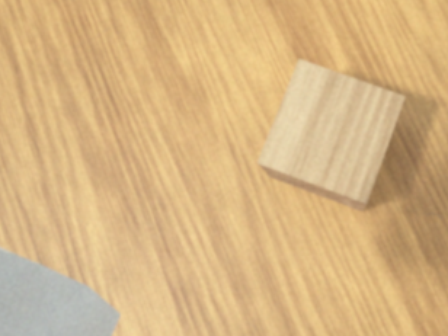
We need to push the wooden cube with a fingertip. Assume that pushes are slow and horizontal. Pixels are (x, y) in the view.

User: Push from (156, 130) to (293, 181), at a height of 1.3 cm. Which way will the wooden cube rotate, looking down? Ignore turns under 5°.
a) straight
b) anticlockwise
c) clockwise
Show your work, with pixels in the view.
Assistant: In the view, it goes mostly right.
The center of mass is at (332, 140).
The push's line passes below the center of mass.
Pushing right, below the center of mass, turns it counterclockwise.
Answer: b
